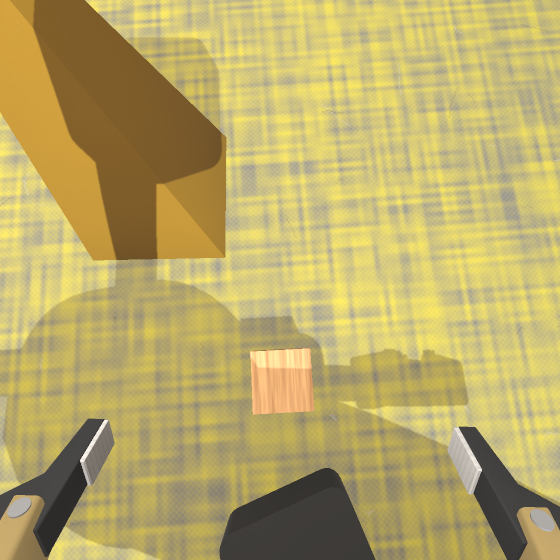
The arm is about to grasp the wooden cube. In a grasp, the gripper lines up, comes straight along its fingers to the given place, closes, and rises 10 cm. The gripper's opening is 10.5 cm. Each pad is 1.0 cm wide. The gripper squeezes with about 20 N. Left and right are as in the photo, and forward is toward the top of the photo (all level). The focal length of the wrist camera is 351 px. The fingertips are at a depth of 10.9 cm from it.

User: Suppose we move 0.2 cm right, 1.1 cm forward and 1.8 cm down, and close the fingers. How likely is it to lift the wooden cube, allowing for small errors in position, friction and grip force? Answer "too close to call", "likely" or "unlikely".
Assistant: likely
